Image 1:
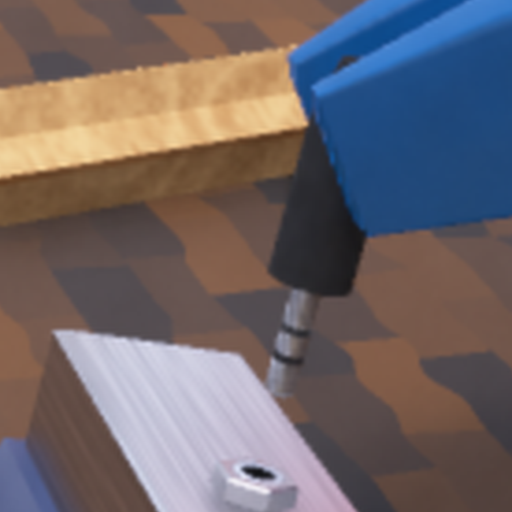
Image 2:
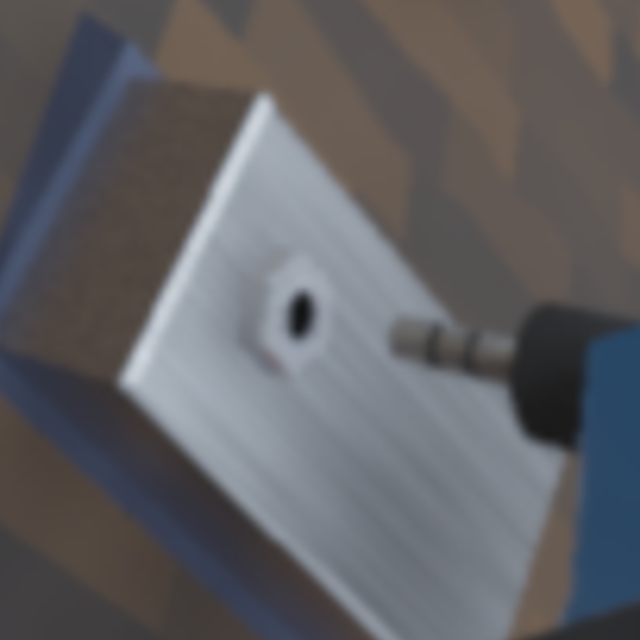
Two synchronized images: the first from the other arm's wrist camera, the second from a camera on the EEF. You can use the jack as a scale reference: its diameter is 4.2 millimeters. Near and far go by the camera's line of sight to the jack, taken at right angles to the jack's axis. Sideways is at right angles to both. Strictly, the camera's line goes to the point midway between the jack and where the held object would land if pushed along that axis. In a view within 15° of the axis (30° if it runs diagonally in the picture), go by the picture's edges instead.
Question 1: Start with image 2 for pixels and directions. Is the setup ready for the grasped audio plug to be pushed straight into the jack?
Yes. It's lined up and straight, so push it straight in.
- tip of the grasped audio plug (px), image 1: (278, 393)
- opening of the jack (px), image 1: (258, 473)
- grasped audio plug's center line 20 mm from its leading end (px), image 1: (323, 231)
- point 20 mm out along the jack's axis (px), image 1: (302, 313)
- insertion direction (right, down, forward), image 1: [-0.28, 0.94, 0.22]
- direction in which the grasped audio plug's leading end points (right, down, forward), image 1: [-0.28, 0.94, 0.22]
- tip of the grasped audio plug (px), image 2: (396, 335)
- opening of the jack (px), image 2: (300, 315)
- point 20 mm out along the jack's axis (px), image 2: (498, 363)
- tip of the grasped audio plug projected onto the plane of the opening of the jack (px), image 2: (301, 312)
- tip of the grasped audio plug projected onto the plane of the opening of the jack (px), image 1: (256, 473)
